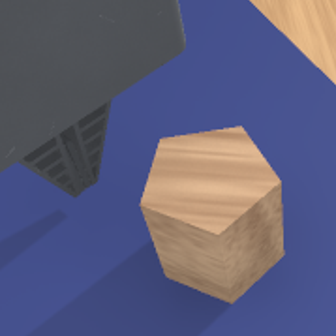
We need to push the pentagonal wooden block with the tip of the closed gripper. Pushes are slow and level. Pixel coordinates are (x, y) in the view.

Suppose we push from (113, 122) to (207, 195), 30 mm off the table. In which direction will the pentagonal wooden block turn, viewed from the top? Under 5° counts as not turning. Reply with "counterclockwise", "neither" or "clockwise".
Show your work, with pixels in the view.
In the view, it goes mostly right.
The center of mass is at (216, 215). Projected to the push's height, it's at (213, 200).
The push's line passes through the center of mass.
Pushing right, through the center of mass, slides it with almost no turn.
Answer: neither
